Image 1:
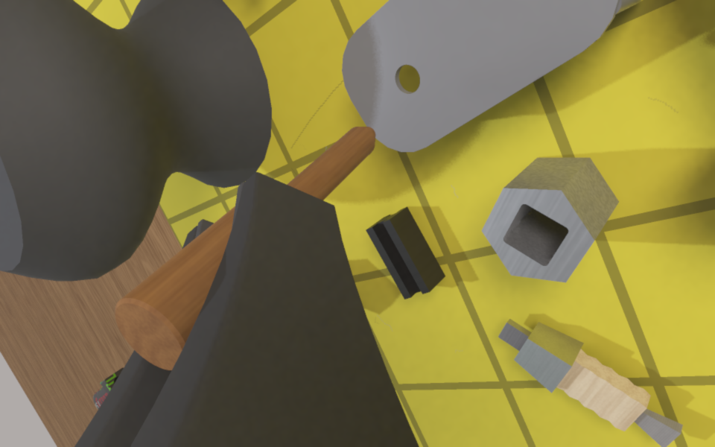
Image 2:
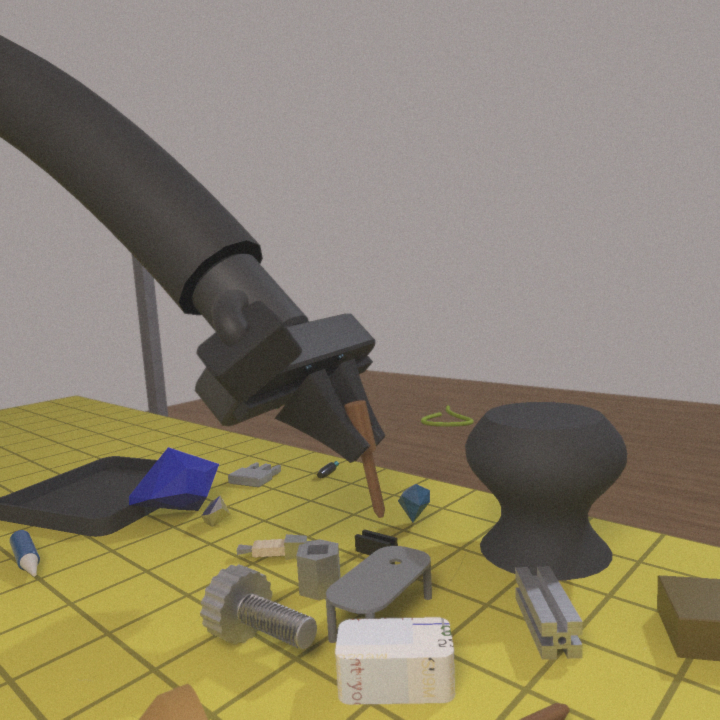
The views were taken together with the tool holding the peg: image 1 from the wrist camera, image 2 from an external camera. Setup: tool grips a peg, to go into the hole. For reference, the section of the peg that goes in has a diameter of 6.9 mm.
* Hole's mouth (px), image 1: (407, 79)
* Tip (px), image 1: (368, 133)
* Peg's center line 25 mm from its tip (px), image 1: (313, 184)
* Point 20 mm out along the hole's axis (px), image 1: (364, 96)
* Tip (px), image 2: (381, 516)
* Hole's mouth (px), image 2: (395, 561)
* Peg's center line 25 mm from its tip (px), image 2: (371, 476)
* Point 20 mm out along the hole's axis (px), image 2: (393, 529)
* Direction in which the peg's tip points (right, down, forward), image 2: [0.22, 0.97, 0.09]
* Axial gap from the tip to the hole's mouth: 26.4 mm
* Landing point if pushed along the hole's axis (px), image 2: (383, 558)
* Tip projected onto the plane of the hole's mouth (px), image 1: (424, 106)

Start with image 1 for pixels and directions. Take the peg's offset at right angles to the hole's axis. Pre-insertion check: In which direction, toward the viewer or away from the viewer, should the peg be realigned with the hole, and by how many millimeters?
Away from the viewer, 1.8 mm

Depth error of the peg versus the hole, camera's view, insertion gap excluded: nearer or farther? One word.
nearer

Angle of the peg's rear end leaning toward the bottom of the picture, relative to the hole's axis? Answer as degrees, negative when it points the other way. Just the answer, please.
9

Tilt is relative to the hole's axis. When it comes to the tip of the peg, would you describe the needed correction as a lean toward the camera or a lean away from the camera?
Toward

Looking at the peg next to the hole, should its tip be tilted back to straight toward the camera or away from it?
Its tip should be tilted back toward the camera.

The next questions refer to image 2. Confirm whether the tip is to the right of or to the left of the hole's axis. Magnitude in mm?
7.2 mm left

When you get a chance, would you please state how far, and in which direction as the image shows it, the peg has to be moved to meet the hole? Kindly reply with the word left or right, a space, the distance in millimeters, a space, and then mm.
right 7.2 mm
